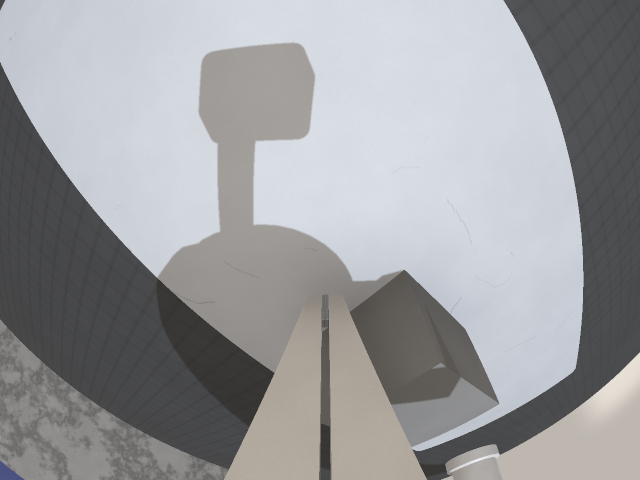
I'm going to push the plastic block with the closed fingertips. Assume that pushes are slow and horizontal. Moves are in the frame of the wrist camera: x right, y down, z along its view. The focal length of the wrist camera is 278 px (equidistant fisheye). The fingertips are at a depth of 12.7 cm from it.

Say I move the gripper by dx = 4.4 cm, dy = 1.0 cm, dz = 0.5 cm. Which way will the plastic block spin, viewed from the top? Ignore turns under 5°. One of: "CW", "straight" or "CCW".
CW

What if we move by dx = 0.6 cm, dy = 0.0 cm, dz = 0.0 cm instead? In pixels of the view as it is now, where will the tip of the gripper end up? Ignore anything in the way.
[338, 298]

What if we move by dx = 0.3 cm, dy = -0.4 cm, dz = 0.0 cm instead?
[331, 290]

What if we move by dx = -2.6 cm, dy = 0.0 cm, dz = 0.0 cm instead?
[269, 297]

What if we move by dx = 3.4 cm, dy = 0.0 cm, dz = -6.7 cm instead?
[466, 348]
